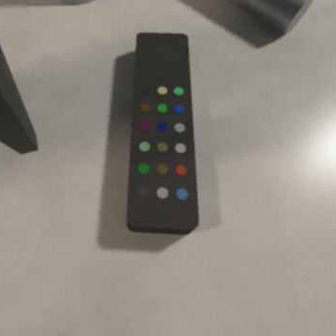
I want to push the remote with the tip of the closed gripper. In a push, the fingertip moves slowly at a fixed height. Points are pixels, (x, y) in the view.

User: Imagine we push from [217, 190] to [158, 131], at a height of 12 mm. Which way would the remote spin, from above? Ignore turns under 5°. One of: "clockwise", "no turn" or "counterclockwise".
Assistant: clockwise
